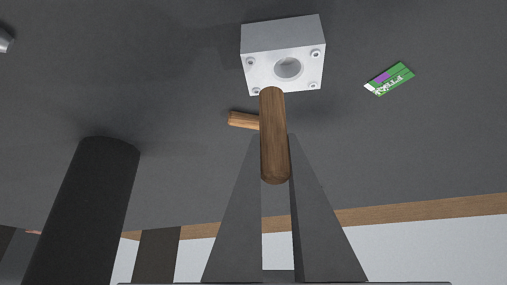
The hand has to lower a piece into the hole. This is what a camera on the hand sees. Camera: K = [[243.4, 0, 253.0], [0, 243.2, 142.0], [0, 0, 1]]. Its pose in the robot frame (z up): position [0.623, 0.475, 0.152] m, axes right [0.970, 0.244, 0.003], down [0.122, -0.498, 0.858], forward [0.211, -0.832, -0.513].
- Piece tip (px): [270, 92]
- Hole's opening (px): [287, 70]
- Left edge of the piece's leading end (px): [262, 93]
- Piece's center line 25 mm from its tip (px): [272, 127]
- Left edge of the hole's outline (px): [273, 71]
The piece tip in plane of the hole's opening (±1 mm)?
No
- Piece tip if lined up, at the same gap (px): [290, 98]
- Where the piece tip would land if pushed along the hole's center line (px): [269, 64]
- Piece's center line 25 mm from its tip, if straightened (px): [272, 127]
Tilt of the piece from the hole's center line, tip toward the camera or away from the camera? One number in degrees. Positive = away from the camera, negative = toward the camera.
0.3
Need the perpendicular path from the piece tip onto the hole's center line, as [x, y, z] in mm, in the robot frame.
[13.0, -1.9, 0.0]
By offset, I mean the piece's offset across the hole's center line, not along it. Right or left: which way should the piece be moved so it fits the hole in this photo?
right
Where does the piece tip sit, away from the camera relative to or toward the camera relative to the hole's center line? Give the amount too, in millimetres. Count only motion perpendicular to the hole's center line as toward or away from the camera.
7 mm toward
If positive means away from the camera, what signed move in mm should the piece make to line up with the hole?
+7 mm
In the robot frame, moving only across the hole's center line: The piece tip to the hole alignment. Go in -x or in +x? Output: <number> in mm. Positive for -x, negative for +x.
-13
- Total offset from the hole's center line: 13 mm
